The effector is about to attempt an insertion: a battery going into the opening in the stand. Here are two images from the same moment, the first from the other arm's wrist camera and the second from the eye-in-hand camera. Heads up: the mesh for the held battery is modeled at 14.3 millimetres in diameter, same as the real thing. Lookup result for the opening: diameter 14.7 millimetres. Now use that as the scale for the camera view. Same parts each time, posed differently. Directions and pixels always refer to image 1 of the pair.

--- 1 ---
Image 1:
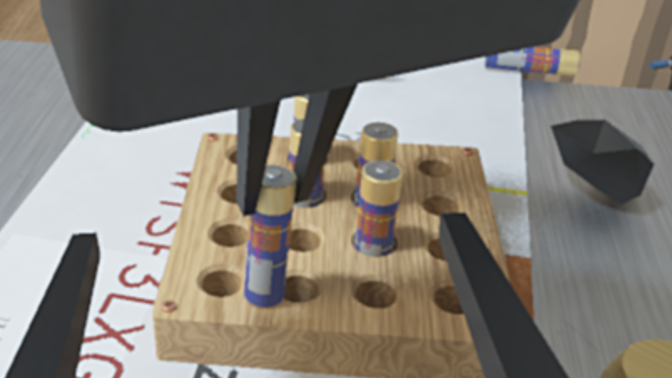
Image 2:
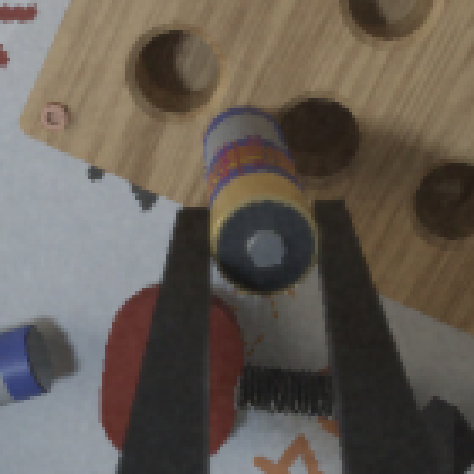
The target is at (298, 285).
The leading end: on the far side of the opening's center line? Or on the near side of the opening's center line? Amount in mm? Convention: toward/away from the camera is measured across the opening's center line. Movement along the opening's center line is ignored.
Near side, 5.8 mm

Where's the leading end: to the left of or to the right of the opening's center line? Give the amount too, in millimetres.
Left, 12.0 mm

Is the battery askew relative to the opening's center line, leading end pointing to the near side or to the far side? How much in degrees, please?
Near side, 1 degree

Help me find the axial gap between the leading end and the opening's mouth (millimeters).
0.5 mm

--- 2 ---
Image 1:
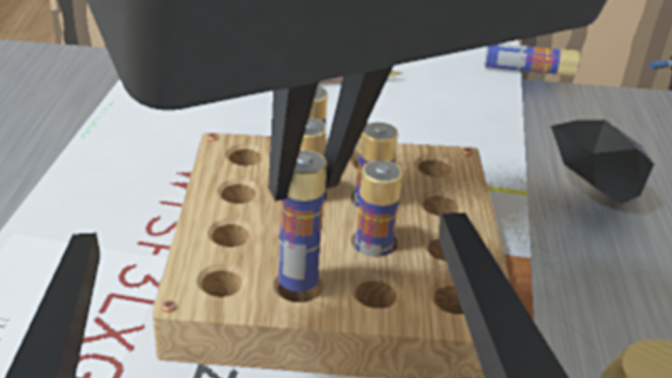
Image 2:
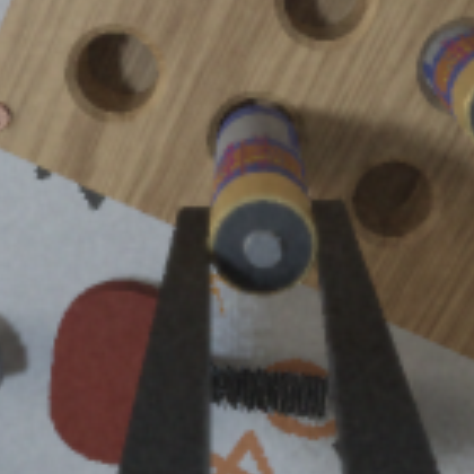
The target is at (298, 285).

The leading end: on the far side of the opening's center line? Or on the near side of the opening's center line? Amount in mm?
0.0 mm

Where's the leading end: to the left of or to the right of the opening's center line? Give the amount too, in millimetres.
0.0 mm

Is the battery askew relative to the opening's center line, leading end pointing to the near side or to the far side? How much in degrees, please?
0 degrees

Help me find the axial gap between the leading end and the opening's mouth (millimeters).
3.2 mm

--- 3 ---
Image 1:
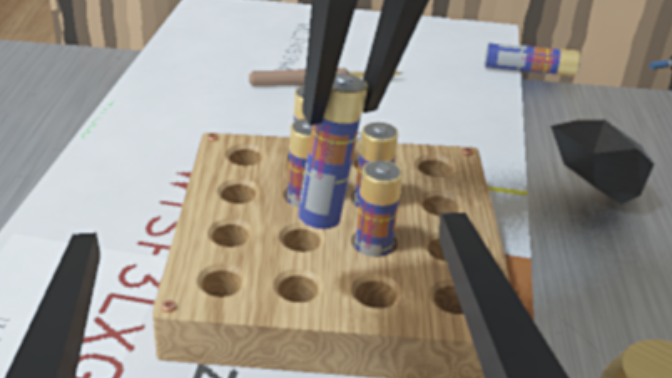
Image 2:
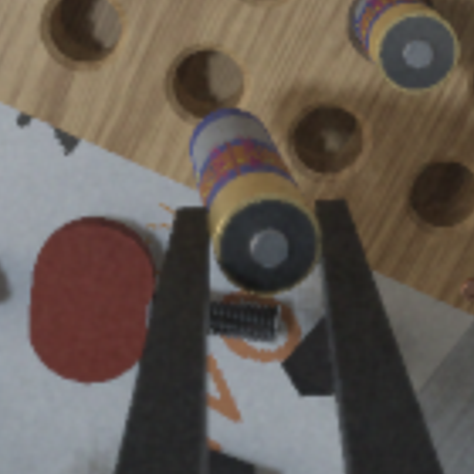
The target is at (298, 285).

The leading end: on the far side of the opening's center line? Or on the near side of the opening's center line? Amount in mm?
Near side, 1.5 mm

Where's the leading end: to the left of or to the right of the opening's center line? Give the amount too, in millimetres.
Right, 5.9 mm

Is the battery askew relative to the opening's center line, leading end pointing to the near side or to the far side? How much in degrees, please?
Near side, 3 degrees

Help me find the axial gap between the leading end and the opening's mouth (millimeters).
32.0 mm
